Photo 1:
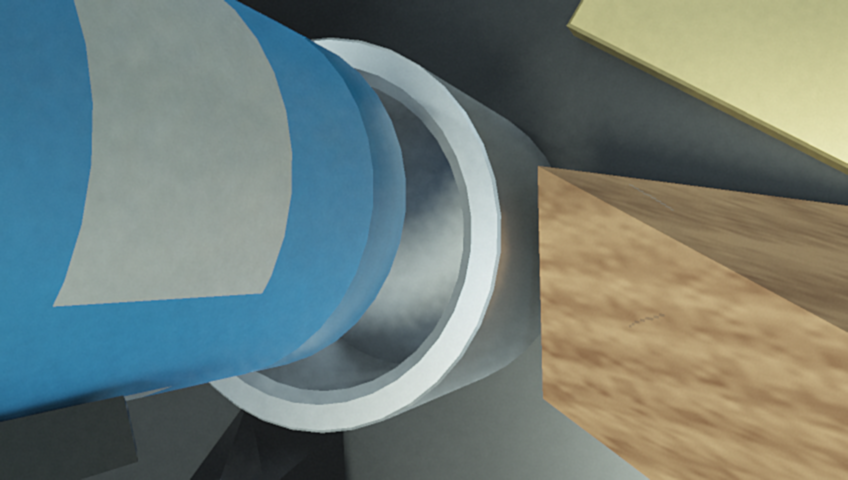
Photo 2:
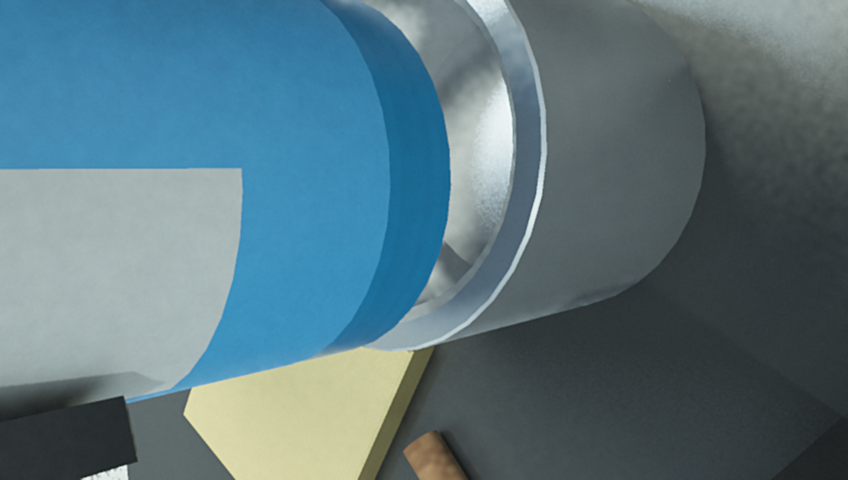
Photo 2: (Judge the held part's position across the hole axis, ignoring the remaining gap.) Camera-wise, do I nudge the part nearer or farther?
farther

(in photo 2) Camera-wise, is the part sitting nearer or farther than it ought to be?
nearer

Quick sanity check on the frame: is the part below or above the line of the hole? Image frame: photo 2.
Below
